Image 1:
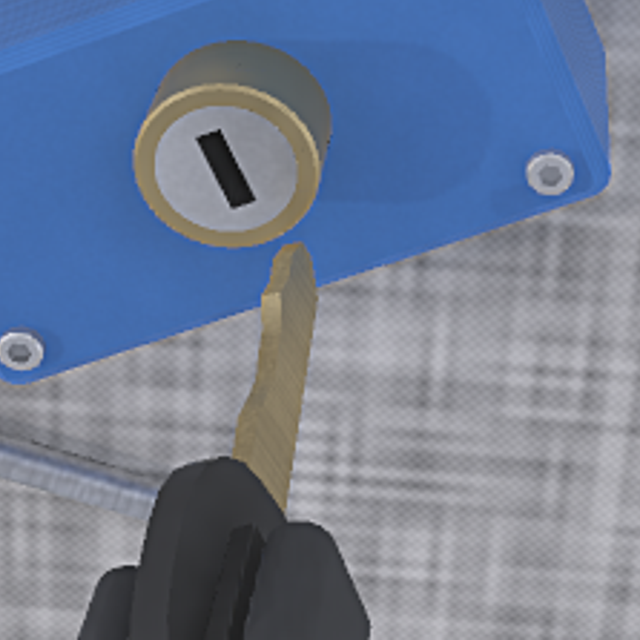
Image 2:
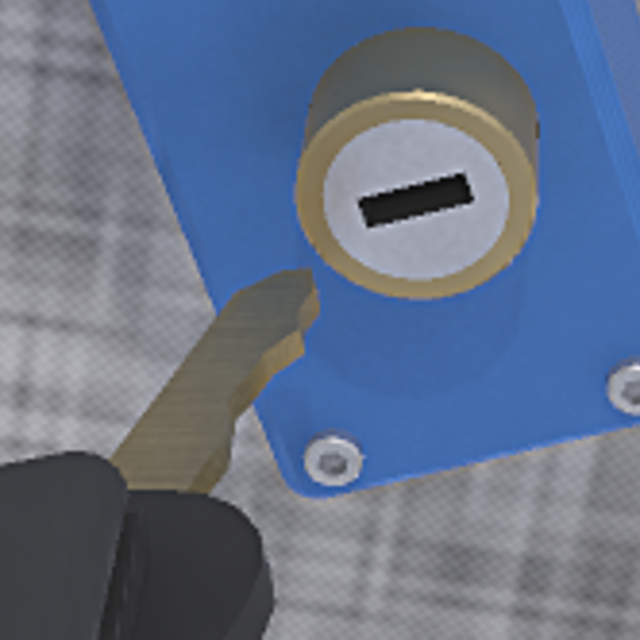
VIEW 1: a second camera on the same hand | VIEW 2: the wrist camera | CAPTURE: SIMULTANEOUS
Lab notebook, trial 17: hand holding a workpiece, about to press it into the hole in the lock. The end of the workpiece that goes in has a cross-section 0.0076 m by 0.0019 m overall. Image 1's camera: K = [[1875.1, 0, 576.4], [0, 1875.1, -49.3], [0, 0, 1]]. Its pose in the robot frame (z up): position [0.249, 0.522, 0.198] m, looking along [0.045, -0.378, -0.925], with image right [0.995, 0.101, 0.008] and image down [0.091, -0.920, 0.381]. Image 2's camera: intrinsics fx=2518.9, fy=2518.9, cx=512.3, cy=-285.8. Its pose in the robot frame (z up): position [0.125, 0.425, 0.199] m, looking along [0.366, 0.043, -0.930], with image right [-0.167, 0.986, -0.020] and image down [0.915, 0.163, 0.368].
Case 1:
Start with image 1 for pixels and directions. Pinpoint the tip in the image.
[297, 251]
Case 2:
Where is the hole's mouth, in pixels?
[226, 169]
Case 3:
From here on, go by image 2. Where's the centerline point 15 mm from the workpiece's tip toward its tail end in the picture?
[218, 394]
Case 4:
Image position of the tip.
[300, 280]
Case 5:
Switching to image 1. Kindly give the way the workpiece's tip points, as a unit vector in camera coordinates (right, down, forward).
[0.01, -0.62, 0.78]
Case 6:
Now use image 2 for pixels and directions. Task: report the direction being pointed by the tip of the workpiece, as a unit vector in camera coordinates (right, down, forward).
[0.30, -0.32, 0.90]
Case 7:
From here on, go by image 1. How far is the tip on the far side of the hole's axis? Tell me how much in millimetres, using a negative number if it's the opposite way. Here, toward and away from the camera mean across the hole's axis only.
5.7
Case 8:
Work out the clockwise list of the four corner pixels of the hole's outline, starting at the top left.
[195, 137], [220, 128], [256, 200], [231, 209]
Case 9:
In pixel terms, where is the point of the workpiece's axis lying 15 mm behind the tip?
[276, 375]
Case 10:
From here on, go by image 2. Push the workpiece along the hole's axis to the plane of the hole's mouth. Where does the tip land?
[302, 268]
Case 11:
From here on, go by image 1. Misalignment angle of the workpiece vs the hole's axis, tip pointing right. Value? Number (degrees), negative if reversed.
-3.9
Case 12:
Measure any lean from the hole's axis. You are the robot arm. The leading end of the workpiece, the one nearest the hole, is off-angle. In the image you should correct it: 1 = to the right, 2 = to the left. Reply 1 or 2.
1
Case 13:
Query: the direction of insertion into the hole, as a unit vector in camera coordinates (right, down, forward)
[-0.01, -0.38, 0.92]
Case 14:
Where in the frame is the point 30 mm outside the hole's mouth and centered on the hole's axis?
[164, 351]
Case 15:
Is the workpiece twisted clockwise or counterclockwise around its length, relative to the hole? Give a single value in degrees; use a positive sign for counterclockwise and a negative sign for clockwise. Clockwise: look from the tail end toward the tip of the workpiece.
-3.1
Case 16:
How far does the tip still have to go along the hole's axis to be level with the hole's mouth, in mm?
1.6 mm
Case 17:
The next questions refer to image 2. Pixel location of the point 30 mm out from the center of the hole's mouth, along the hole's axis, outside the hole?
[388, 463]
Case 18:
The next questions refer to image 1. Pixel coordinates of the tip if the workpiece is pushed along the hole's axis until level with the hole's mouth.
[299, 242]
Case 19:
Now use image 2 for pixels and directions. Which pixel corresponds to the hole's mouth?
[415, 200]
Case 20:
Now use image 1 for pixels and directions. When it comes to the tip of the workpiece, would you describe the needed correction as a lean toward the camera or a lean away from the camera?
Away
